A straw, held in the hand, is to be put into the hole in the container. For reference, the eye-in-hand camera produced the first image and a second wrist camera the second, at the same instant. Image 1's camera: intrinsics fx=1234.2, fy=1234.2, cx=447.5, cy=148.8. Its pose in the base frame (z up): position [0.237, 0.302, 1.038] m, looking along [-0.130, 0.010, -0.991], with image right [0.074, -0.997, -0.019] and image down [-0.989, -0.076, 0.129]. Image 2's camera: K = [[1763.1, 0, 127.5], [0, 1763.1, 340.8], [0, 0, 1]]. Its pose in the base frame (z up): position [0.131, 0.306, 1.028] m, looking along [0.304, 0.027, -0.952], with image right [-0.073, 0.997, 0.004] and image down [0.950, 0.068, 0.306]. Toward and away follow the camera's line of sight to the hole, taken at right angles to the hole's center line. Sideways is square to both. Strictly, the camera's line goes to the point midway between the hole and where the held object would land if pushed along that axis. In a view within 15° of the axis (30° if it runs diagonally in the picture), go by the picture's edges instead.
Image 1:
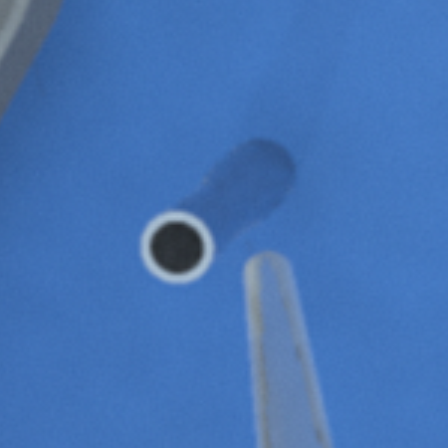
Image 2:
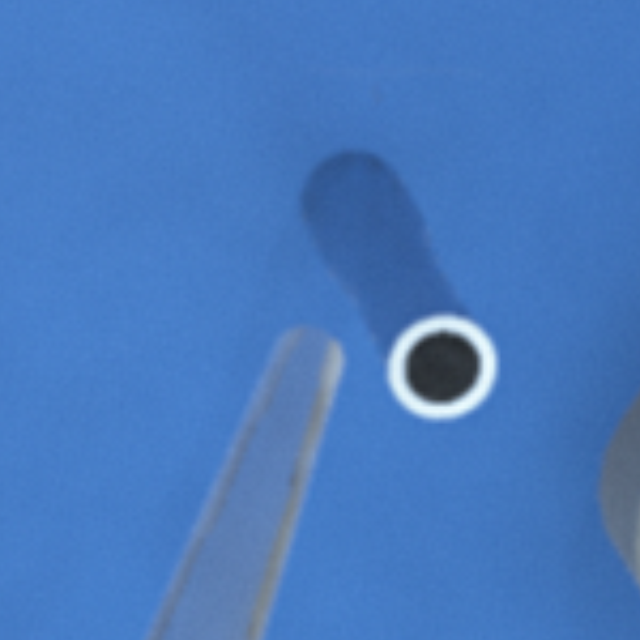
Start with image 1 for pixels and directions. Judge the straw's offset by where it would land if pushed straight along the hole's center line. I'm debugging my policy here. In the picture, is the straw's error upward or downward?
Downward
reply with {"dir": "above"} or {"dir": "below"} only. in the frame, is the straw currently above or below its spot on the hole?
{"dir": "below"}
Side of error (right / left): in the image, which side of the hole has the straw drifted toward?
Right
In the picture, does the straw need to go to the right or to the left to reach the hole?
It needs to go to the left.
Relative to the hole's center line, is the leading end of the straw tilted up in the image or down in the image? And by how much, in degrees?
Up, 2°
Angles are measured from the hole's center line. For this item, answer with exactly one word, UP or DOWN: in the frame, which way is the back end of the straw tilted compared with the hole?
DOWN
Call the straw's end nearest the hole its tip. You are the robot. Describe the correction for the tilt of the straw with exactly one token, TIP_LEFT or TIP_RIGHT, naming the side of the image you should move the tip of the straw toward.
TIP_RIGHT
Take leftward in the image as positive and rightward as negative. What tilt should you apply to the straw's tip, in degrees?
-12°
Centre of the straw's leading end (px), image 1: [268, 275]
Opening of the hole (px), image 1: [177, 247]
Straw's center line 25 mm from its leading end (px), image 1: [275, 322]
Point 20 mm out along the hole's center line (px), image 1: [144, 275]
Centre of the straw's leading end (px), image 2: [307, 360]
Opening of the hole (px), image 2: [442, 367]
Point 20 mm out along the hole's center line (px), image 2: [476, 430]
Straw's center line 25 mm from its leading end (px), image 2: [280, 432]
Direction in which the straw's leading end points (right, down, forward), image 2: [0.20, -0.26, 0.94]
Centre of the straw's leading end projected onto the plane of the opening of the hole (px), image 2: [301, 342]
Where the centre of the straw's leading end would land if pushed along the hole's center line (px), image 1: [274, 266]
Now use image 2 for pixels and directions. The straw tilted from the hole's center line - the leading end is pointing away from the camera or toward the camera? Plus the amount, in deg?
Away, 7°
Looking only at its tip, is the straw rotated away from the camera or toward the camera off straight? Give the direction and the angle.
Away from the camera, 7°
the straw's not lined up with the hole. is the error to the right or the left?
to the left
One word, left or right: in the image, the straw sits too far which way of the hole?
left
